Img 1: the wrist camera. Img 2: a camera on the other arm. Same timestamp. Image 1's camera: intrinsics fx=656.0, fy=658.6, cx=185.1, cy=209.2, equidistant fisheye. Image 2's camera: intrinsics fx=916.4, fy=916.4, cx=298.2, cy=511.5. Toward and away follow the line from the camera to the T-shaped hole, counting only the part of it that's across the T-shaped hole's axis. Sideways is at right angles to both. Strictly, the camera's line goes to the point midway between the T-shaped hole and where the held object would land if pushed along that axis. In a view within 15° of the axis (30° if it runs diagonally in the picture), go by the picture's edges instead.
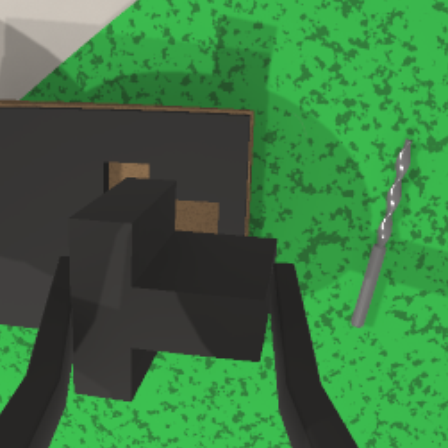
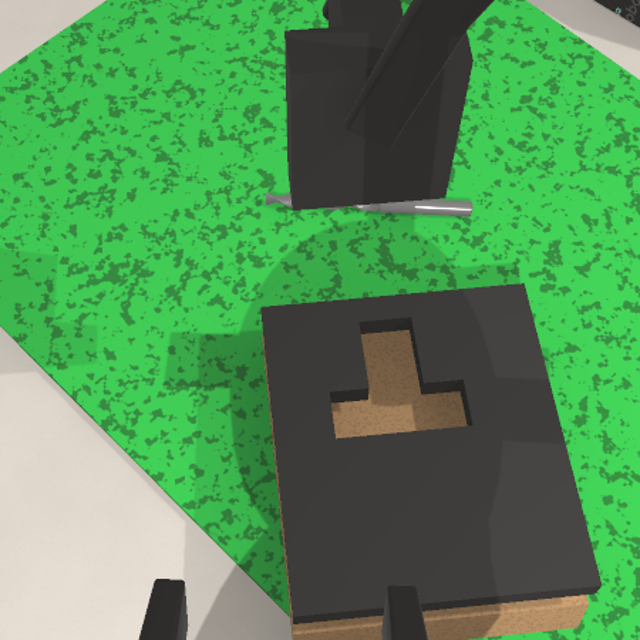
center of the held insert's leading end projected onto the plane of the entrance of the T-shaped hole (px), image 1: (224, 195)
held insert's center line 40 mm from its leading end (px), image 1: (164, 321)
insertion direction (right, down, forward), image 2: [0.01, 0.42, 0.91]
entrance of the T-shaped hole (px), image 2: (394, 374)

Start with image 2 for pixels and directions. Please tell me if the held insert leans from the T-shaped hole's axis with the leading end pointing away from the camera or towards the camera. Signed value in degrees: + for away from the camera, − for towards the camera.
2.4

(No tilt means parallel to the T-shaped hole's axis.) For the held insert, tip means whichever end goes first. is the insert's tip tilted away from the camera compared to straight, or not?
yes

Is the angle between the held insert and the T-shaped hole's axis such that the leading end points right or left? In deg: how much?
left, 0.7 degrees

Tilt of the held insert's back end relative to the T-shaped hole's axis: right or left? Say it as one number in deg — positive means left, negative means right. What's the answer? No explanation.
-0.7
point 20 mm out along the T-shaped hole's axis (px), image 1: (148, 237)

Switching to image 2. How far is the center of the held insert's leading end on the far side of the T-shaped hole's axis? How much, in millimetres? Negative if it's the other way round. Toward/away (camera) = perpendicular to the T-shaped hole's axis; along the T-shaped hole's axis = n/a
19.9

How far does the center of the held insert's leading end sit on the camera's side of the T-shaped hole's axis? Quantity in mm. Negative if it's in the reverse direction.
-19.9
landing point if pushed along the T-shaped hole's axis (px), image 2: (349, 317)
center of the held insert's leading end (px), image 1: (199, 257)

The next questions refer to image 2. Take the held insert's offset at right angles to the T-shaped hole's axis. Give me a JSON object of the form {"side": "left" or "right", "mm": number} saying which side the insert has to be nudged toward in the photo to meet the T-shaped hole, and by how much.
{"side": "right", "mm": 16.1}

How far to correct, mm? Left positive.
-16.1 mm
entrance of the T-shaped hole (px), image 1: (160, 222)
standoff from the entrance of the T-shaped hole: 70.6 mm
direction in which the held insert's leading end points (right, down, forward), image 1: [0.19, -0.24, 0.95]
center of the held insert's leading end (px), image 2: (359, 145)

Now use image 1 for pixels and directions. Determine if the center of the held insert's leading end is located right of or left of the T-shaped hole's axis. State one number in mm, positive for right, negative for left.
15.2

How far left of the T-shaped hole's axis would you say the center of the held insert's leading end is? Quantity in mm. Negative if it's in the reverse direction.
-15.2
